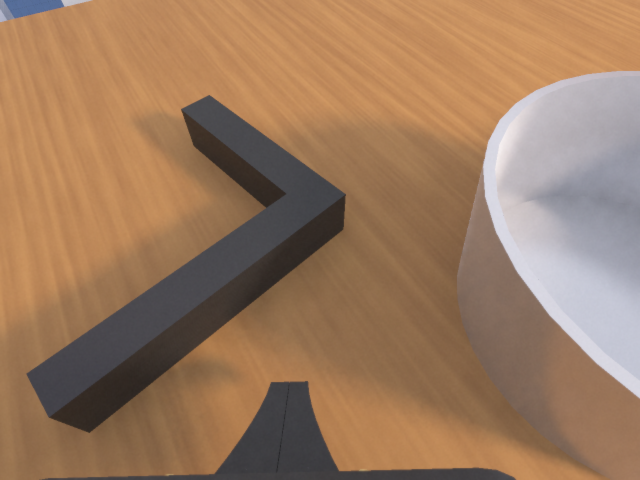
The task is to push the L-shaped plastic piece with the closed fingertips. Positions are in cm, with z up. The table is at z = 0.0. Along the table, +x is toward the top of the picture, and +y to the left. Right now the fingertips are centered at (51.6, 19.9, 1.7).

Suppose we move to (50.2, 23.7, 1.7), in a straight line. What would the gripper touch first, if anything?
Nothing
